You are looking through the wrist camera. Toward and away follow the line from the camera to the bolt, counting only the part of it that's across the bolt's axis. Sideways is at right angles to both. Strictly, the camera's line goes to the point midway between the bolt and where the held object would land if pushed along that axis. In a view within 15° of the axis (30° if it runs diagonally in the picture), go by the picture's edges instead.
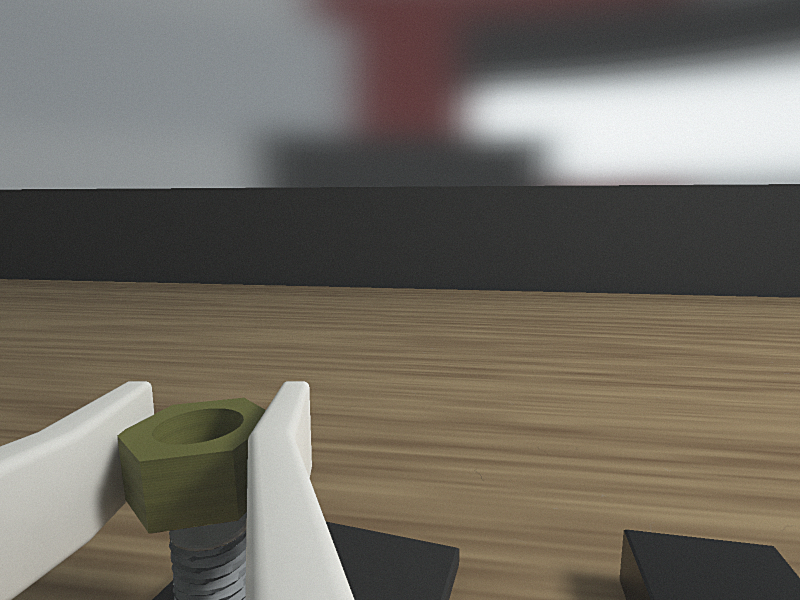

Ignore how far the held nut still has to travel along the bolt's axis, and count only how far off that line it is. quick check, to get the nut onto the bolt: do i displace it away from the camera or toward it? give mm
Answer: away from the camera, 1 mm
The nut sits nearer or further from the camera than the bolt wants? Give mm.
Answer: Nearer, 1 mm.
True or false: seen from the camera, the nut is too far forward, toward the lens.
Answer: True
